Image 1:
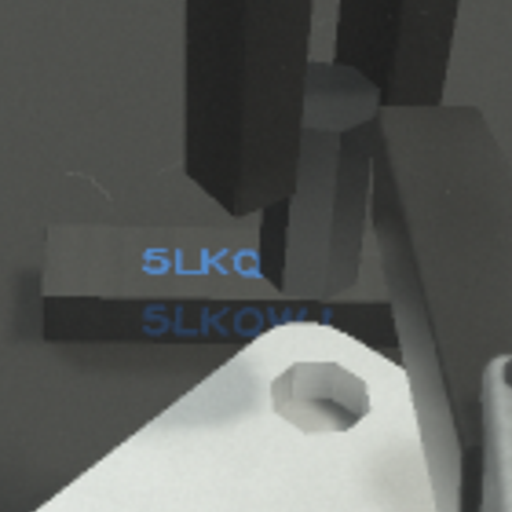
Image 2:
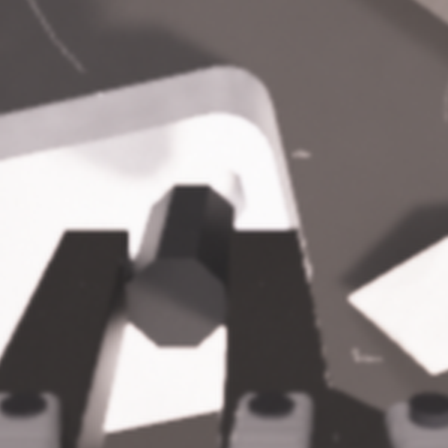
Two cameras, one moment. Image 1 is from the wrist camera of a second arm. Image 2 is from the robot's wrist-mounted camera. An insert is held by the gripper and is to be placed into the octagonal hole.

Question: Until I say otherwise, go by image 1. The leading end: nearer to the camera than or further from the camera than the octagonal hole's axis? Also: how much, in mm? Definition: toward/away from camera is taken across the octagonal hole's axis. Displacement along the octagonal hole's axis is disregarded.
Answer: Further, 2.2 mm
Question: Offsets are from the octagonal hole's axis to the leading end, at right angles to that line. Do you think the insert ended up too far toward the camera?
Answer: No
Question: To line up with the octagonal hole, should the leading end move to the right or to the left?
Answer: Right
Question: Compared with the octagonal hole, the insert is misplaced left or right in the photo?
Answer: Left
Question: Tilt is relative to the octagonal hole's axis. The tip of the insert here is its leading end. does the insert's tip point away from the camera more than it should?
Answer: yes
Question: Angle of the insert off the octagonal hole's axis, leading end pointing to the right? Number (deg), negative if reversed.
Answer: 0
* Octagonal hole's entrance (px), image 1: [320, 396]
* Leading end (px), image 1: [309, 263]
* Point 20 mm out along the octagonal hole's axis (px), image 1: [332, 287]
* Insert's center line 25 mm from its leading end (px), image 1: [323, 115]
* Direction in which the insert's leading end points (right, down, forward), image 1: [-0.03, 0.77, 0.64]
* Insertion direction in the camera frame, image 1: [-0.04, 0.79, 0.61]
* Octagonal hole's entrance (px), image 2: [206, 198]
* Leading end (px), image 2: [193, 223]
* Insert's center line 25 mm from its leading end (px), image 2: [178, 294]
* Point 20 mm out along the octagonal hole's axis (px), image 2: [200, 243]
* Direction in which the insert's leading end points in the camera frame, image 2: [0.03, -0.38, 0.93]
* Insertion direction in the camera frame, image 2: [0.01, -0.35, 0.94]
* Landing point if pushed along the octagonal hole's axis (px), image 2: [199, 176]
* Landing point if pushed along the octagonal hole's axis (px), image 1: [297, 382]
